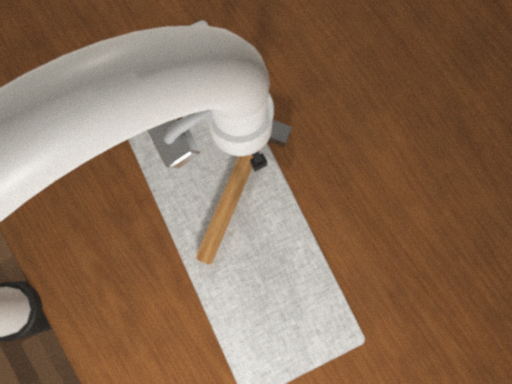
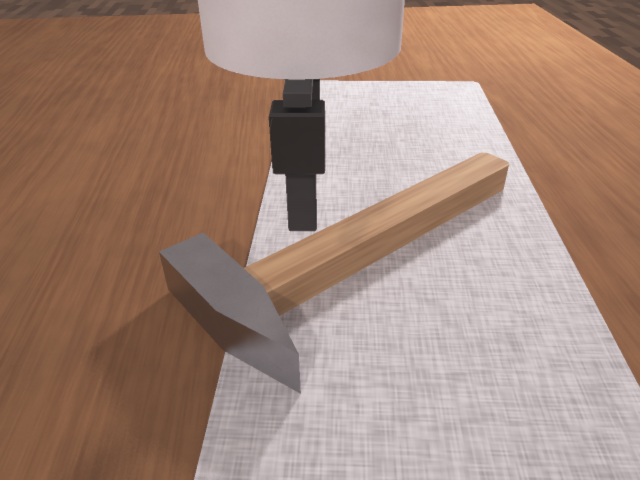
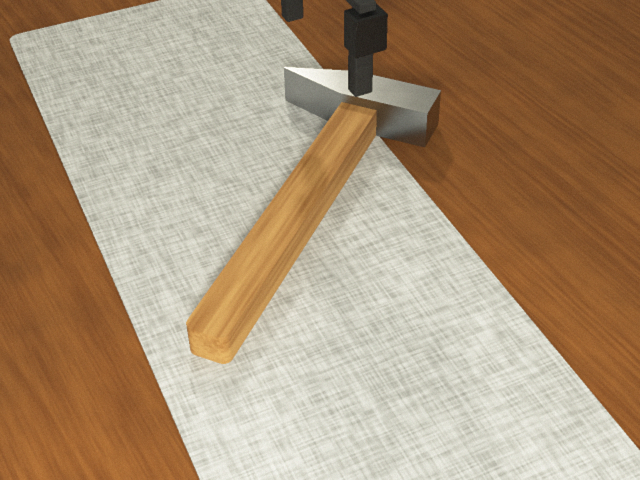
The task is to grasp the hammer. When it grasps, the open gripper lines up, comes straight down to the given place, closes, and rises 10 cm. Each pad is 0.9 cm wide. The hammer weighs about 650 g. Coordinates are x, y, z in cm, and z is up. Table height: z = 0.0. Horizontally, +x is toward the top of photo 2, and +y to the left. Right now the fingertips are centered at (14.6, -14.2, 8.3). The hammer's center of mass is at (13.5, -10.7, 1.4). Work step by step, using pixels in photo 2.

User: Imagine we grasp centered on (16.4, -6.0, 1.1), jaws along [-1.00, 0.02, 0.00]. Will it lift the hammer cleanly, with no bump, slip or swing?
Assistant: Open fingertips: (158, 310) and (190, 222)
Their height above the table: 1.1 cm
Way in: clear.
The fingers overlap it by 1.8 cm from their tips.
They meet a corner or a slope.
That's too steep for friction to hold.
Answer: No
